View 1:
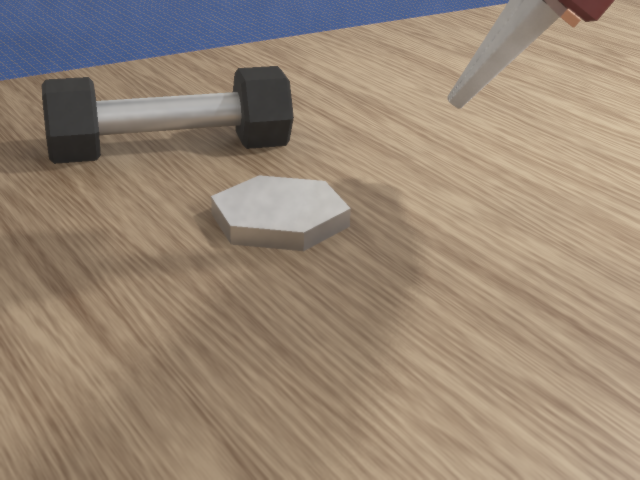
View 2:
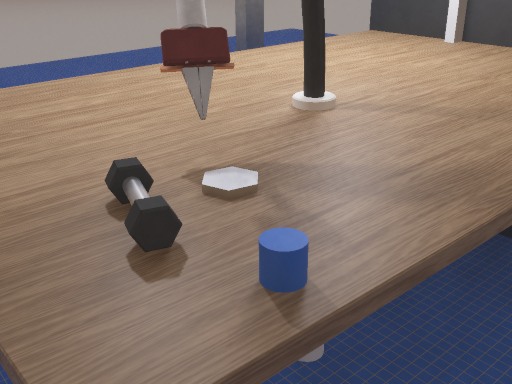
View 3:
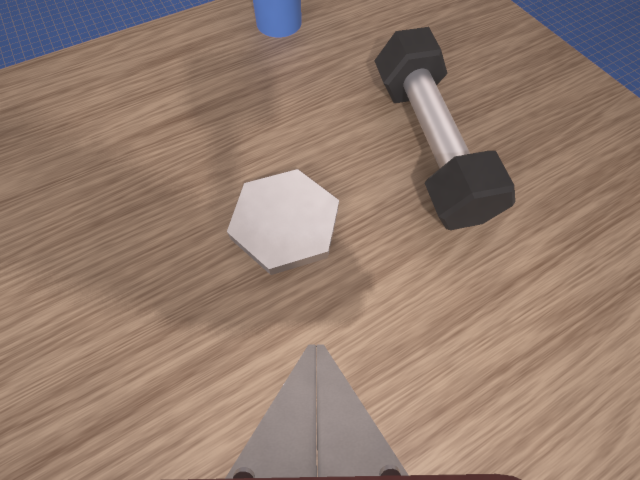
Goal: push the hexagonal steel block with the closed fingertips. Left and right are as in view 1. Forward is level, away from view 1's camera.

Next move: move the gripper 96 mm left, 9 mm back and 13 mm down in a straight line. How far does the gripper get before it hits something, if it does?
All the way
